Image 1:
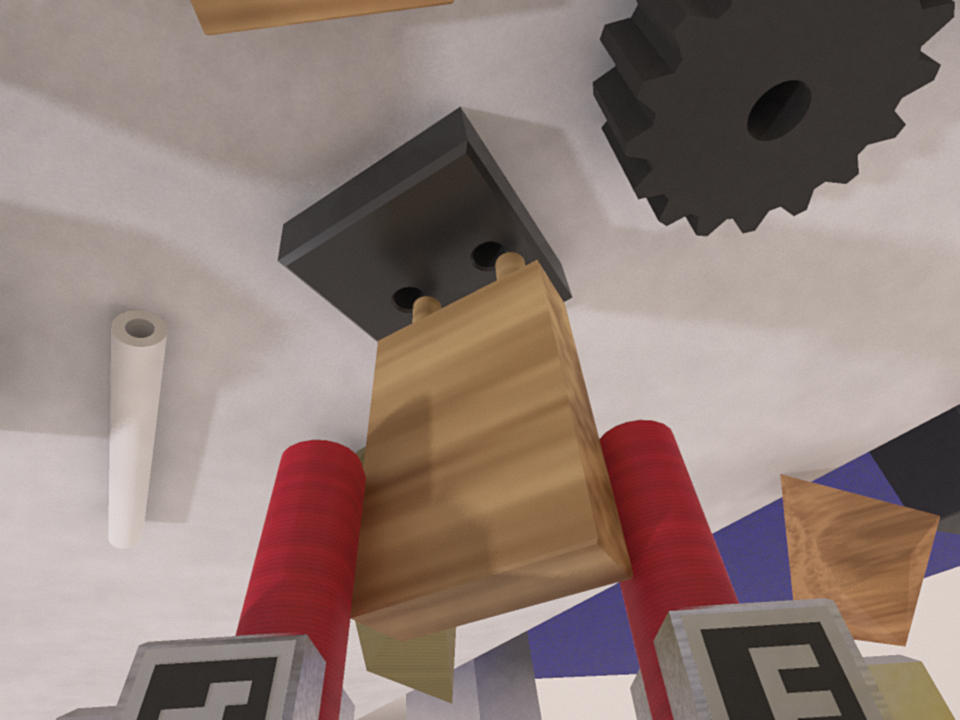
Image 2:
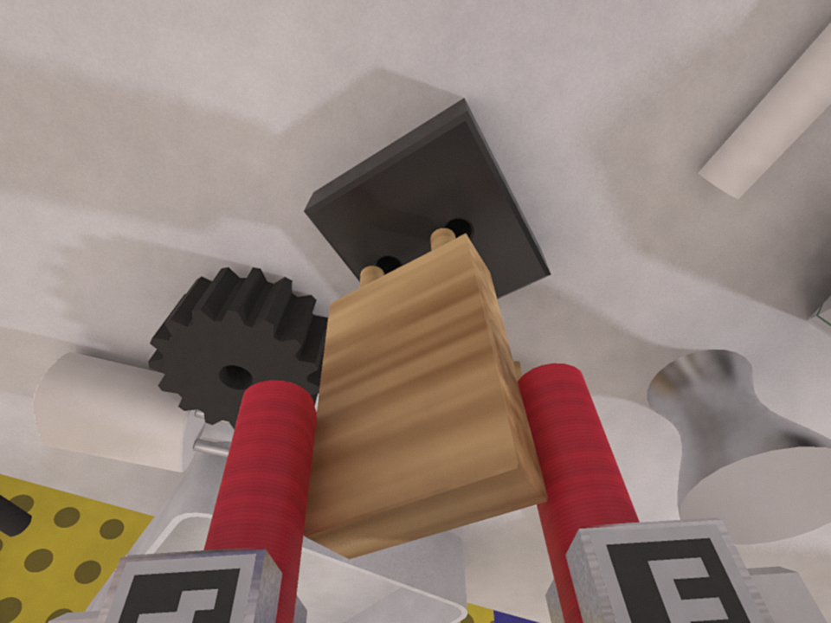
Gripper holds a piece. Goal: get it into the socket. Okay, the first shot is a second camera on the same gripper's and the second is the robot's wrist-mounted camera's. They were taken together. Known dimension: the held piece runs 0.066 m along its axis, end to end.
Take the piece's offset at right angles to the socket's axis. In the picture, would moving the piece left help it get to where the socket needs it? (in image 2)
No
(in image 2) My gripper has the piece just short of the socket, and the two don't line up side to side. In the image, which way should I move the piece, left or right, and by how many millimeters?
Right, 4 mm
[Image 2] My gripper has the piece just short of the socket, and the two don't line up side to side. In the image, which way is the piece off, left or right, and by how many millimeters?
Left, 4 mm
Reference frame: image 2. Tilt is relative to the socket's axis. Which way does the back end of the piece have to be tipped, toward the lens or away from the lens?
Toward the lens
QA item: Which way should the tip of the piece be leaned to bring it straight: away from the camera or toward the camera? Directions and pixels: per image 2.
The tip should be leaned 6° away from the camera.
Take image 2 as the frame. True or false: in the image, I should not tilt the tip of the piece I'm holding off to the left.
True
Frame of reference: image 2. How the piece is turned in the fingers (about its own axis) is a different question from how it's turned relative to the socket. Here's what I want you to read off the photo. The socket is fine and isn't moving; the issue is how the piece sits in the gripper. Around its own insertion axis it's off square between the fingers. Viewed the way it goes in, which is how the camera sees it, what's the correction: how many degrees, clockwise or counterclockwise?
29 degrees clockwise
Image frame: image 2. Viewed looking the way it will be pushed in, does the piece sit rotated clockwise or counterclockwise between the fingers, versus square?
counterclockwise
